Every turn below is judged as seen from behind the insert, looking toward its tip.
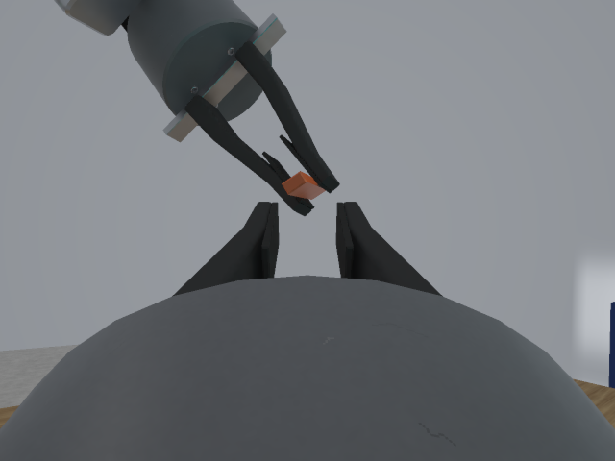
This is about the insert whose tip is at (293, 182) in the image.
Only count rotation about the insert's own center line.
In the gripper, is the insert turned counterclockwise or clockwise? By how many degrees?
counterclockwise, 8.8 deg
